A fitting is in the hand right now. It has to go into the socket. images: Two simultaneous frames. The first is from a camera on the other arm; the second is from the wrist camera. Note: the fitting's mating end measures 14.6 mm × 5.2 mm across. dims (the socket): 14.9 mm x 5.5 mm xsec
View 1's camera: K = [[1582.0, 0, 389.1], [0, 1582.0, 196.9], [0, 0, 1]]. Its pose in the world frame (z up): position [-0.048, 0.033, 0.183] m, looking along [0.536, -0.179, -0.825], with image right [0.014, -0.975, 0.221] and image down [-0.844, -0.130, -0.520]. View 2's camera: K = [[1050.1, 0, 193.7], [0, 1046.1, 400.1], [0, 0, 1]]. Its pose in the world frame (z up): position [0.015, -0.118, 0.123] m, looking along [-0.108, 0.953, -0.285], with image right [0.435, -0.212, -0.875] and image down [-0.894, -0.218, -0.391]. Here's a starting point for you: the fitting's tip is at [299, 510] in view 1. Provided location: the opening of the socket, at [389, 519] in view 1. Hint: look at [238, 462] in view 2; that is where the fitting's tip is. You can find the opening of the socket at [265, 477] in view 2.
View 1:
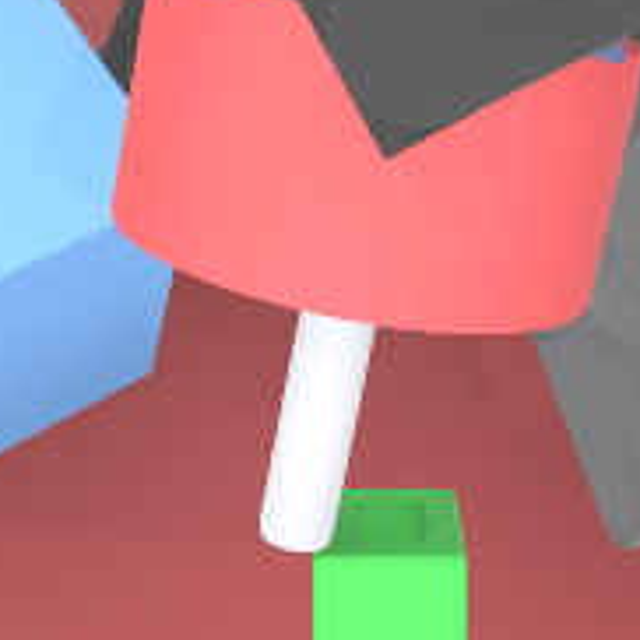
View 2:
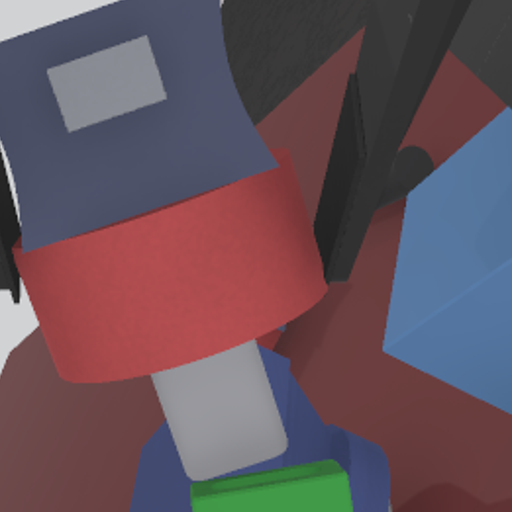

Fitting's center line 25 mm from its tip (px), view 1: [365, 181]
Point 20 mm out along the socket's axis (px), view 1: [389, 253]
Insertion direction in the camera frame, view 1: [0.00, 1.00, 0.05]
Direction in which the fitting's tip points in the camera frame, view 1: [-0.20, 0.96, 0.21]
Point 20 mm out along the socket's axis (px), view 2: [240, 327]
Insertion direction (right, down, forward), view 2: [0.17, 0.98, 0.12]
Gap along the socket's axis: 0.001 m
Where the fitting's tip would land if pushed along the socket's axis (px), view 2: [240, 472]
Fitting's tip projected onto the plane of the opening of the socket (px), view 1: [299, 530]

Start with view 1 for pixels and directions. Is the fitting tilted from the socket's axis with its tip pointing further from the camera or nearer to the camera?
Further

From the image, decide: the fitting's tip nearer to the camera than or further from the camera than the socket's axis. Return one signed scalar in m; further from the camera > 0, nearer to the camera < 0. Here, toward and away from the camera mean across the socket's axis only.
-0.003

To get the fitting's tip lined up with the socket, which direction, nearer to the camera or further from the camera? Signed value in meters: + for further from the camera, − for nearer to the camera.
0.003

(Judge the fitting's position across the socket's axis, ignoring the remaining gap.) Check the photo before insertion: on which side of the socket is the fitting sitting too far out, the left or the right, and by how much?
The left, 7 mm

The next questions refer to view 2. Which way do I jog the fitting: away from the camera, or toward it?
toward
